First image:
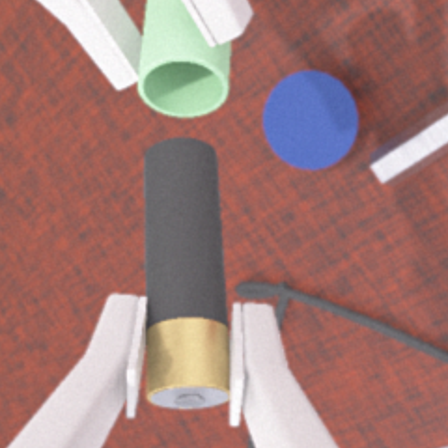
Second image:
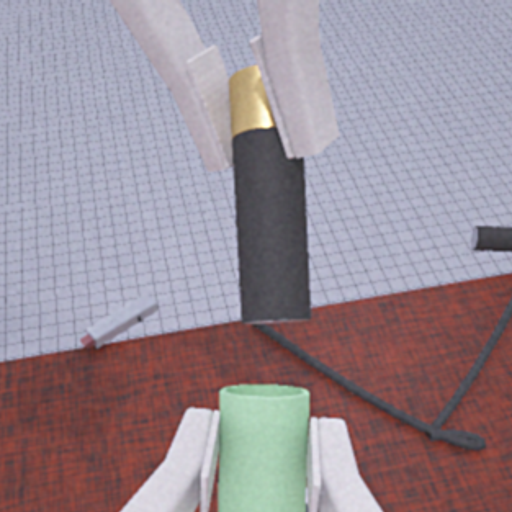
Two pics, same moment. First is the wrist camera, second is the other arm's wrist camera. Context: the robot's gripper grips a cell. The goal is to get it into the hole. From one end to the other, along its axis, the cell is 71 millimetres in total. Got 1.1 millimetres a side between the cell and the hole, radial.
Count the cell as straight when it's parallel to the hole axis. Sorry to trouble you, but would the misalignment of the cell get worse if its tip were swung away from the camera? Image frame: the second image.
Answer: No
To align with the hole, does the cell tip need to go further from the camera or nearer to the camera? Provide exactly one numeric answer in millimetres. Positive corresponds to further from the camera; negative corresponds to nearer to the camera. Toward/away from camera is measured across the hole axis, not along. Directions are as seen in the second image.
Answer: -4.9
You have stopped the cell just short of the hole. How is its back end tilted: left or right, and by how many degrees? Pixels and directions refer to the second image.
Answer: Left, 4°
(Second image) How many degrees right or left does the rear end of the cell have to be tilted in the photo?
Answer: 4° right.
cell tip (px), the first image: [180, 158]
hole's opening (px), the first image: [182, 89]
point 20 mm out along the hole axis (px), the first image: [178, 146]
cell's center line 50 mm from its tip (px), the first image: [186, 321]
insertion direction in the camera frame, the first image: [0.09, -0.90, 0.43]
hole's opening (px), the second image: [264, 390]
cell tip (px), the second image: [276, 321]
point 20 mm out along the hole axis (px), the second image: [266, 322]
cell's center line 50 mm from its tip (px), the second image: [267, 149]
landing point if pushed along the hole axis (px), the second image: [274, 388]
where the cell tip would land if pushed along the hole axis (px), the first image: [185, 101]
